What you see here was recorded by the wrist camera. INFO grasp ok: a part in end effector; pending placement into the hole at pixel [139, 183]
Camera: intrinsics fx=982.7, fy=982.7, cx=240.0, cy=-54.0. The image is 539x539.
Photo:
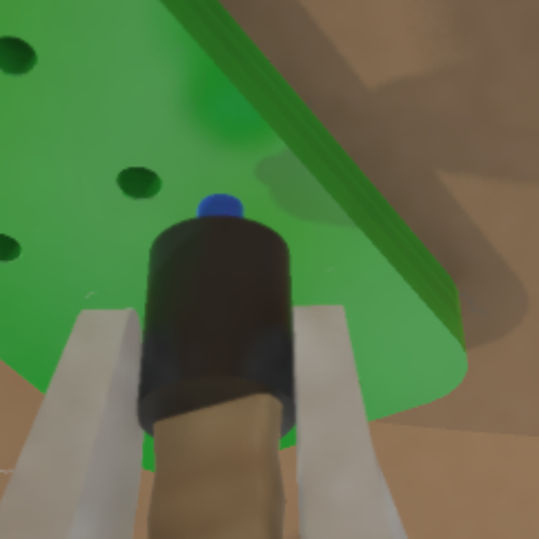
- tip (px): (220, 207)
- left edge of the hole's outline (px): (116, 180)
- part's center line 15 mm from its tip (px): (218, 356)
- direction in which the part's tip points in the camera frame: [0.00, -0.63, 0.78]
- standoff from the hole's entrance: 5.2 mm
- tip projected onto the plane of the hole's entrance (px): (225, 167)
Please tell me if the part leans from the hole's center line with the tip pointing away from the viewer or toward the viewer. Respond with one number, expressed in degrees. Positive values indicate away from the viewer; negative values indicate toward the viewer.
-6
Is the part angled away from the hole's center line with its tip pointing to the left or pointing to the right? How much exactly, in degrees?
5 degrees left
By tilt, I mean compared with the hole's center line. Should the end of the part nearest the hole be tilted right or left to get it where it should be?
right
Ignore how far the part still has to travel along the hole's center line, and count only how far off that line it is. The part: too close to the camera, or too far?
Too close
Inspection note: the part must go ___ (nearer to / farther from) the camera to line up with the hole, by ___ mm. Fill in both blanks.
Farther from, 4.3 mm
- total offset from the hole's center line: 9.4 mm
